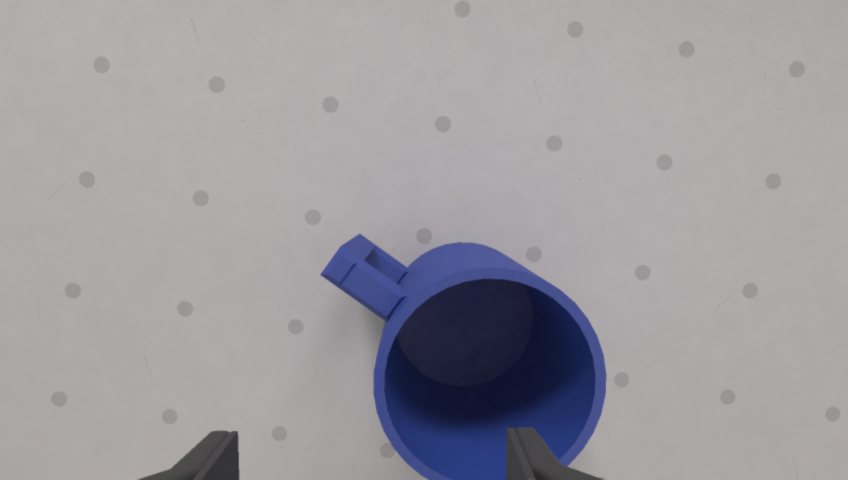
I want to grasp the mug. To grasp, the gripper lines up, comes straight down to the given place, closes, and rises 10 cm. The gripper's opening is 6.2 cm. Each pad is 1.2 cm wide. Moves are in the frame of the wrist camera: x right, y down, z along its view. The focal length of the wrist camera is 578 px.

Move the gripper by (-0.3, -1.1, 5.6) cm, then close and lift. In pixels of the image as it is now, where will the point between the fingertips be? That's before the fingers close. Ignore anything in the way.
(380, 357)

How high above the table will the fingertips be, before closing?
9.6 cm

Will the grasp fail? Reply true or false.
false

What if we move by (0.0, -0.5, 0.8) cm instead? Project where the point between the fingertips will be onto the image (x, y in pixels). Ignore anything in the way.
(376, 423)

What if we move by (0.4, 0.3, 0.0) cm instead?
(388, 467)
